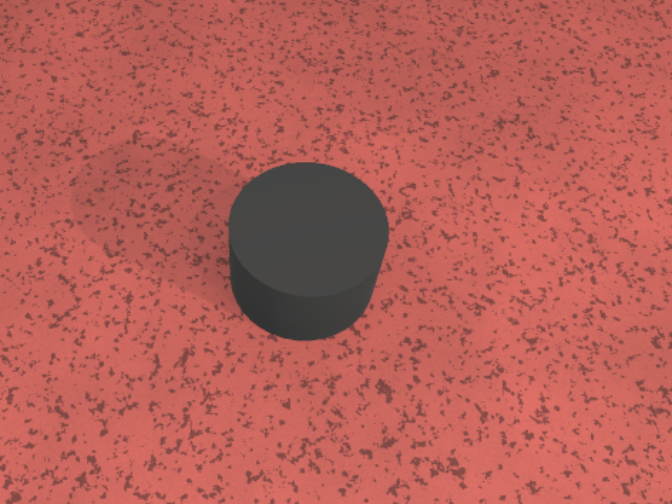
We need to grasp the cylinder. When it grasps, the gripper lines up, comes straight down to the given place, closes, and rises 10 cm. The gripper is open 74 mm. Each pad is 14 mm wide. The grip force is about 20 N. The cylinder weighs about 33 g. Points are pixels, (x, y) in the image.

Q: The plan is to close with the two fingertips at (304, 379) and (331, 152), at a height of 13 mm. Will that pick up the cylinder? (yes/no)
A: yes
